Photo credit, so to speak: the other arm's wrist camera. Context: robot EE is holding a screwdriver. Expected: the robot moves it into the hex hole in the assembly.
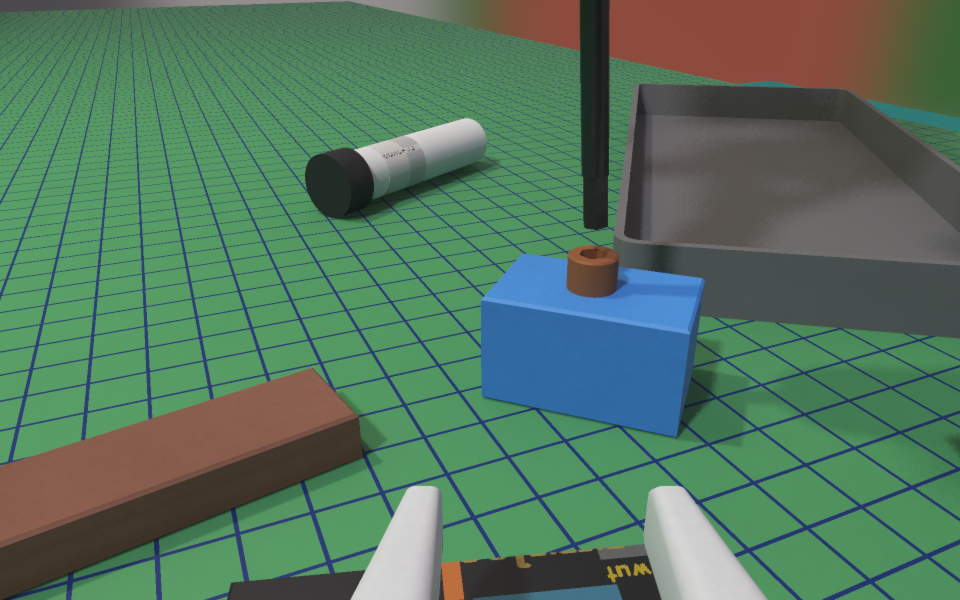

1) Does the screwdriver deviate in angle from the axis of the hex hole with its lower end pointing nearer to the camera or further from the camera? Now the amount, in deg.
Nearer, 1°
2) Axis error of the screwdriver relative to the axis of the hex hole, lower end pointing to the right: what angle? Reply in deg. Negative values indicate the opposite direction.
4
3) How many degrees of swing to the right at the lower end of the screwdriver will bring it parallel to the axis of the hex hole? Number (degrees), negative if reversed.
-4
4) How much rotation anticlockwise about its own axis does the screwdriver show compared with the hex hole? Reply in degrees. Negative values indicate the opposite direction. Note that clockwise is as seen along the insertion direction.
18
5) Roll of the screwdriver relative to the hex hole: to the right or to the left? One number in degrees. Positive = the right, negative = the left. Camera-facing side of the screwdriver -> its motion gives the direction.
18
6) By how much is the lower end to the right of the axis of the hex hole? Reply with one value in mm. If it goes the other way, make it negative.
0.0
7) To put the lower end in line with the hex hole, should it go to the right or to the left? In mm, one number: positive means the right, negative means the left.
0.0
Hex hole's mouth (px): [593, 253]
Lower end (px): [595, 226]
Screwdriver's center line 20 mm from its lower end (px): [594, 120]
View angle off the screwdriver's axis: 71°
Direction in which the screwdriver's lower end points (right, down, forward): [0.07, 0.91, 0.41]
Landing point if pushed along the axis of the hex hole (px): [593, 253]
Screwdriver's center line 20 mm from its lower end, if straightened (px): [602, 120]
